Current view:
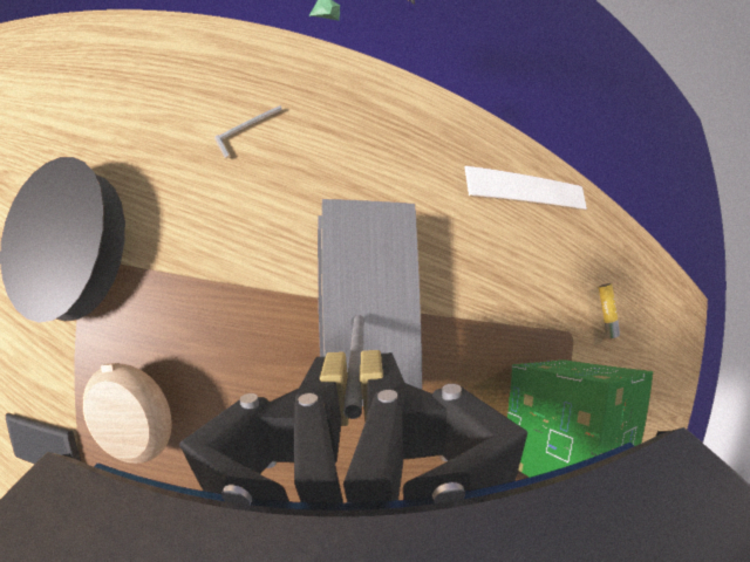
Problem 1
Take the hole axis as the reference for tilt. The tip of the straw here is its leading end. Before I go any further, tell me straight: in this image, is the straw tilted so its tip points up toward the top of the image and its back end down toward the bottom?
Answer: Yes
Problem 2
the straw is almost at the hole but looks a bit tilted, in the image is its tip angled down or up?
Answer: its tip is angled up.
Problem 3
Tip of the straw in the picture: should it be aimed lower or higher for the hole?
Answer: lower
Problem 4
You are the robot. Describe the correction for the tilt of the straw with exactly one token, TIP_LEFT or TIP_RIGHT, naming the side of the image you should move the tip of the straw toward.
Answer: TIP_LEFT
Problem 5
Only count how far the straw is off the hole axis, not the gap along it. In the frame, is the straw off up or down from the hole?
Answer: up
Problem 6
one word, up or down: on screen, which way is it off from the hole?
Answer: up
